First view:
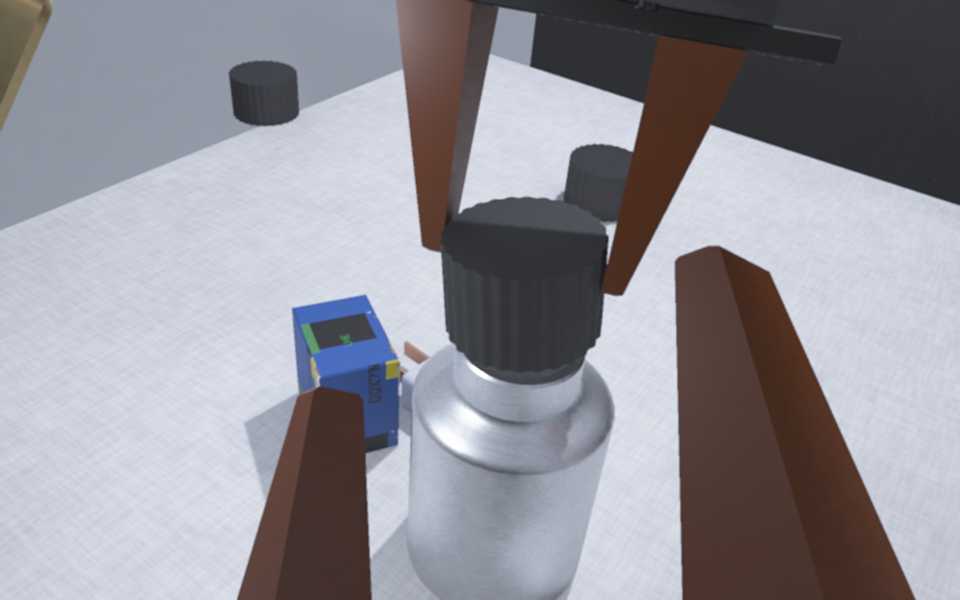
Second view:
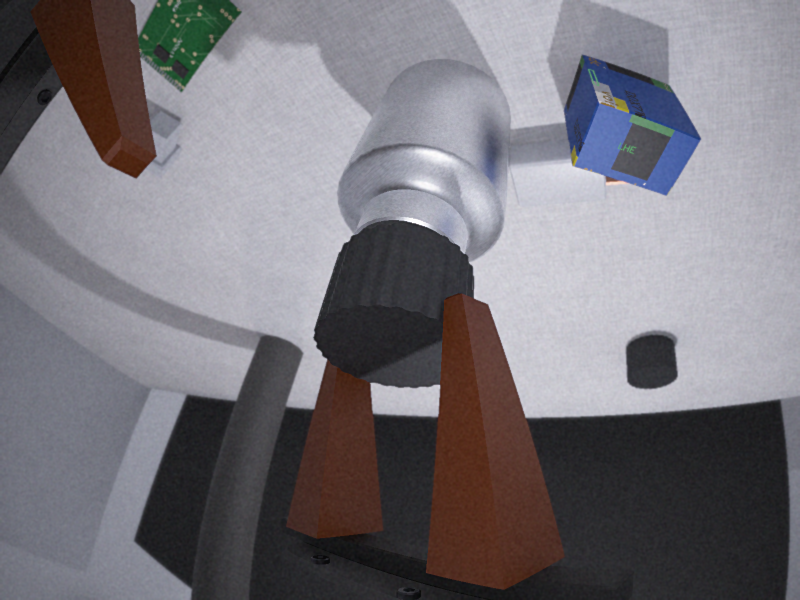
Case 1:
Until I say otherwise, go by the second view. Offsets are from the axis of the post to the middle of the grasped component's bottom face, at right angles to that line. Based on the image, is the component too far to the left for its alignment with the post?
No
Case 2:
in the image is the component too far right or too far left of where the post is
too far right
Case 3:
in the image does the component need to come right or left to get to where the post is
left
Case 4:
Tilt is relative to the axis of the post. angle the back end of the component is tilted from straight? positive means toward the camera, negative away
+5°
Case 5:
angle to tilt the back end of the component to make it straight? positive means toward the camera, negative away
-5°
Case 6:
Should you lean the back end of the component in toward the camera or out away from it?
away
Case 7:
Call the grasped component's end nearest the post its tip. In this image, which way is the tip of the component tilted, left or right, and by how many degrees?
Left, 4 degrees
